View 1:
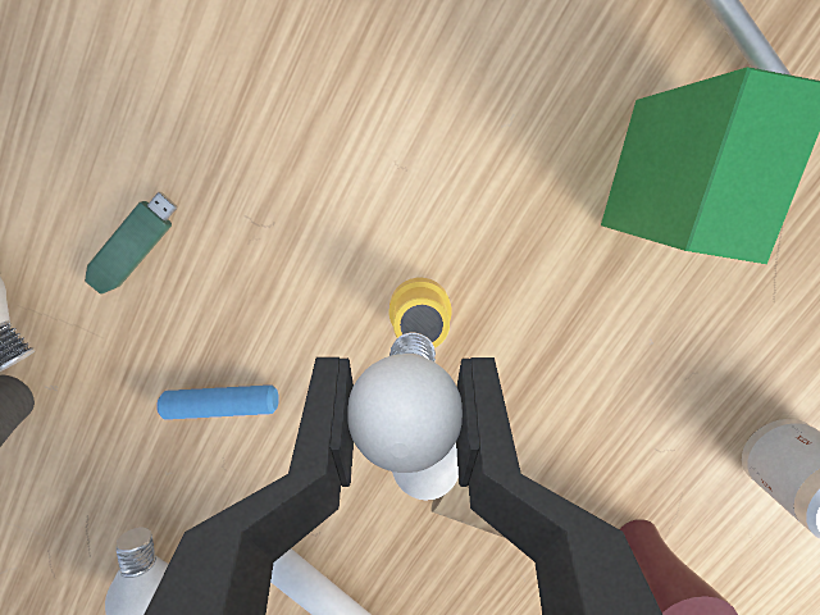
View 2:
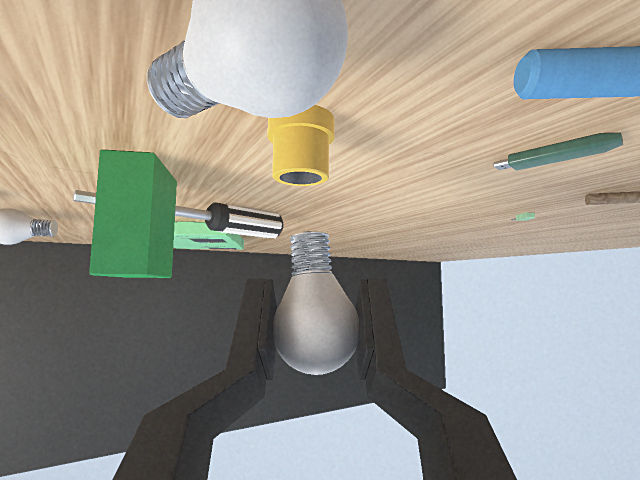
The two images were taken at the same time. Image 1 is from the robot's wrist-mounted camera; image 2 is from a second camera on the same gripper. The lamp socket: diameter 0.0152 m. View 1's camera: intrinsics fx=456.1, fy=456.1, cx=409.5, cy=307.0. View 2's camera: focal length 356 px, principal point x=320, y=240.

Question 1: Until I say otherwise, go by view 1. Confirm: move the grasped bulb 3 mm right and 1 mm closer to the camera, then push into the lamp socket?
No. Tilt the grasped bulb's rear end 5° right and 6° closer to the camera, pivoting on its leading end. Then make that move, and slide it straight in.
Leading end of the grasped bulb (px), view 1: x=413, y=351
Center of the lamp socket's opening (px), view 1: x=421, y=325
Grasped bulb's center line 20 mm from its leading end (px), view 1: x=408, y=387
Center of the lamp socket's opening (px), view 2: x=300, y=178
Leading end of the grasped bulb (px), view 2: x=309, y=235
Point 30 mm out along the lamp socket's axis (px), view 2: x=299, y=262
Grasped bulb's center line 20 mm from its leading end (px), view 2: x=313, y=294
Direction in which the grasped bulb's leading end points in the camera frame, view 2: [-0.08, -0.97, 0.23]
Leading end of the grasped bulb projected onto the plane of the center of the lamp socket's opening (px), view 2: x=309, y=177
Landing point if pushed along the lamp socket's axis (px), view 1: x=412, y=328
